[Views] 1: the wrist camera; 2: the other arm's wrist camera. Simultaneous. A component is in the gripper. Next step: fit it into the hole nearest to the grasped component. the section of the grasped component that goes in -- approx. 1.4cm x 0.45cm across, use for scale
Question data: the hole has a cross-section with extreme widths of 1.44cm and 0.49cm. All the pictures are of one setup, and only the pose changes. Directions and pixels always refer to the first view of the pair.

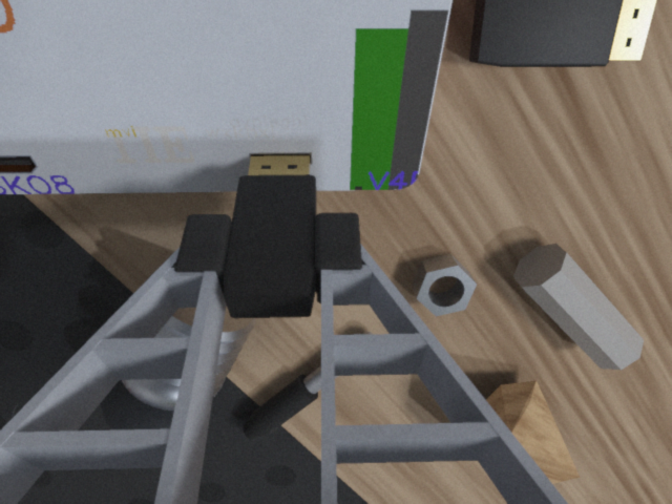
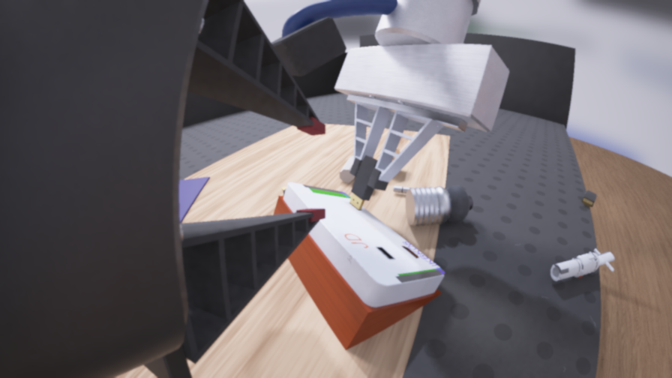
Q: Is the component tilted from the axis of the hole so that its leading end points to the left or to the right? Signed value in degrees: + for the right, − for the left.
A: 0
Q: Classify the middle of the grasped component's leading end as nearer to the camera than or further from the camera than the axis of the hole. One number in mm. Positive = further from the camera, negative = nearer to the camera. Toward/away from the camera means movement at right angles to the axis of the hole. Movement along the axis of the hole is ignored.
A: 0.0
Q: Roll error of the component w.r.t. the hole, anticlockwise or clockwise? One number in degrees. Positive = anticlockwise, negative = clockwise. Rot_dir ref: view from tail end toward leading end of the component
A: 0
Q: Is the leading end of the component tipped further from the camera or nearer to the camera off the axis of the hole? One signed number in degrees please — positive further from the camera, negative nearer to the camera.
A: 0

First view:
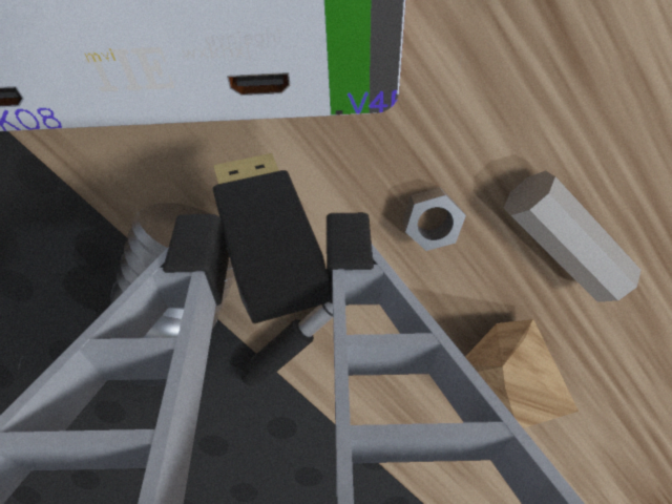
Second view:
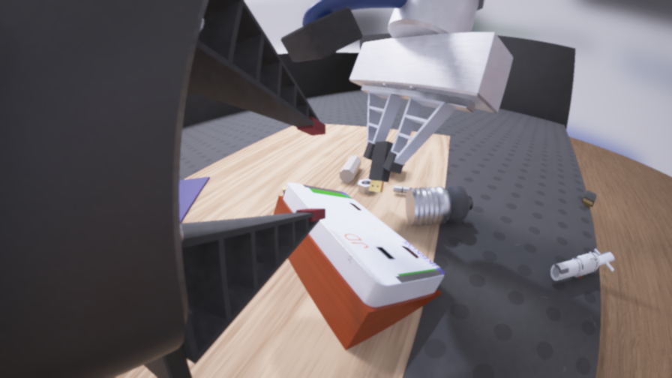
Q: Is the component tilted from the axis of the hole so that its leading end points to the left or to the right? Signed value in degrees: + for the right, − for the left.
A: -17
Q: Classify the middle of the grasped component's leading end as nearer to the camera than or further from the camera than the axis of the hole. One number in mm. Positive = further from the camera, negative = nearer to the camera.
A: 12.0
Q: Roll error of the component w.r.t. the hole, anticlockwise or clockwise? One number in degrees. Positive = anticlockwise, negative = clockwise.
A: -3

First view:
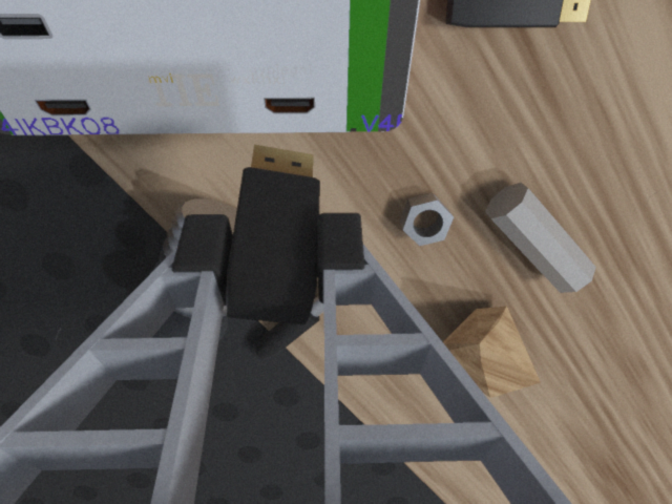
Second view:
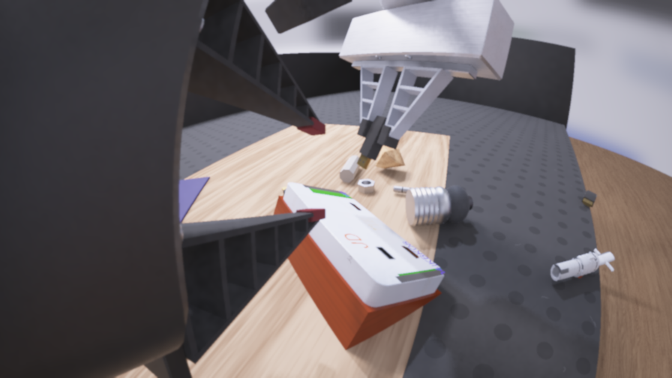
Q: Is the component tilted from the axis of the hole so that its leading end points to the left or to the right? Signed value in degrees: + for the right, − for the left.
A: 1
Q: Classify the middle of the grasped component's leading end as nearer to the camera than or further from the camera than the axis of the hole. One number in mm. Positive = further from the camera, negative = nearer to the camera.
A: -8.5
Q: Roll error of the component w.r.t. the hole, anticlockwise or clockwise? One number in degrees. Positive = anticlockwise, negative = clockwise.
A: -13
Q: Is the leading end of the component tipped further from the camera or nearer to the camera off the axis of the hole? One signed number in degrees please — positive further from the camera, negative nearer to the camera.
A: -5
